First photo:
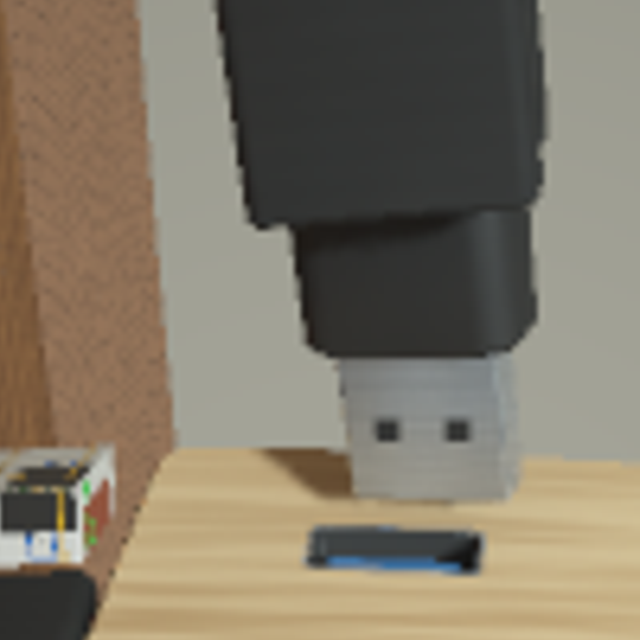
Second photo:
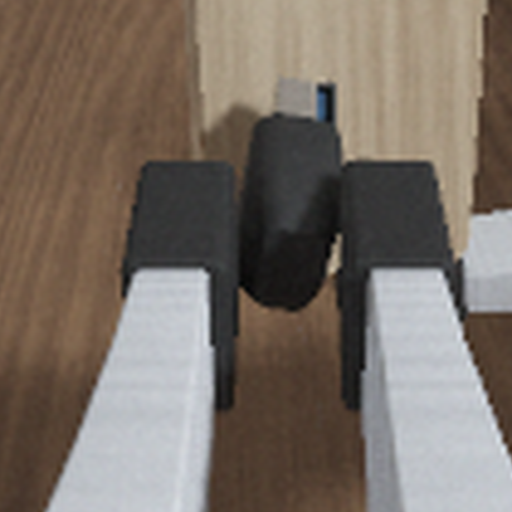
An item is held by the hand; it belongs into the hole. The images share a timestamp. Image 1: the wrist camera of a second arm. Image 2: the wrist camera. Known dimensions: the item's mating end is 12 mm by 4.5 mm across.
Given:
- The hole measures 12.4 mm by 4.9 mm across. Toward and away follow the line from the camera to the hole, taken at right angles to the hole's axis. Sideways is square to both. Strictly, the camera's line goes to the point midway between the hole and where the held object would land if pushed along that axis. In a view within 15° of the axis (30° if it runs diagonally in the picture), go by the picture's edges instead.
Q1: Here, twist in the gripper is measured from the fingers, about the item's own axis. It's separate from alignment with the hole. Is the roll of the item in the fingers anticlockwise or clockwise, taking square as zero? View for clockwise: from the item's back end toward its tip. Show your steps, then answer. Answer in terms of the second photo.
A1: Across its tip, its midline runs from [268, 119] to [306, 125]
Square in the fingers, that would run from [268, 122] to [306, 122]
So it's rolled about 11° clockwise
Answer: clockwise
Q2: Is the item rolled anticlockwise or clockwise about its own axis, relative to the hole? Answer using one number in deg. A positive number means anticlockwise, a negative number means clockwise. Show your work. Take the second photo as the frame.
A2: Across its tip, its midline runs from [268, 119] to [306, 125]
Matched to the hole, that would run from [268, 122] to [306, 122]
So it's rolled about 11° clockwise
Answer: -11
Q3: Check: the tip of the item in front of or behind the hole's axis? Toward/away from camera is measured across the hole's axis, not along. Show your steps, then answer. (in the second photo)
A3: The second photo: tip at [287, 122], hole at [313, 133]
The first photo: tip at [438, 489], hole at [394, 549]
Let g be the gap along the axis, d the offset away from the second photo's camera, and s the offset to the right in the second photo
s ≈ -2.3 mm
In the second photo it looks -2.5 mm out along the axis: 0.44 g + 0.9 d + 0.02 s = -2.5
In the first photo it looks 4.4 mm out along the axis: 0.81 g - 0.15 d - 0.56 s = 4.4
Solving: g = 3.1 mm, d = -4.2 mm
Answer: in front
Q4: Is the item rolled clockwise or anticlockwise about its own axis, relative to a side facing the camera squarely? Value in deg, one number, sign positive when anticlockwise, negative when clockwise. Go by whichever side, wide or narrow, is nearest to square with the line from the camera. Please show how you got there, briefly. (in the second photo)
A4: Across its tip, its midline runs from [268, 119] to [306, 125]
Square to the camera, that would run from [268, 122] to [306, 122]
So it's rolled about 11° clockwise
Answer: -11
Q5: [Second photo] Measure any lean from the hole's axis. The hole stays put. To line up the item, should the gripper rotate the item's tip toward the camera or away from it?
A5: Rotate the tip 2° away from the camera.
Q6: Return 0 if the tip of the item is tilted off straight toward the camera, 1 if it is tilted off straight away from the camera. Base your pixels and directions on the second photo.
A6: 0
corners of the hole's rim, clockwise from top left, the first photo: [316, 527], [480, 533], [476, 572], [306, 565]
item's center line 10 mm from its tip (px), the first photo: [425, 362]
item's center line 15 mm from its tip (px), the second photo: [287, 190]
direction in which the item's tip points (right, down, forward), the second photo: [0.02, -0.65, 0.76]
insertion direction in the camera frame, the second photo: [-0.15, -0.55, 0.82]
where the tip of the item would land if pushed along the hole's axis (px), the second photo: [283, 112]
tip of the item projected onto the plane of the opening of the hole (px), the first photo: [438, 522]
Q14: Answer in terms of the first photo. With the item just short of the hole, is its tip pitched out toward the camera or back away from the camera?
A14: Out toward the camera
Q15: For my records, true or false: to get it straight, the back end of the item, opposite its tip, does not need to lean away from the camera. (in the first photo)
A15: True
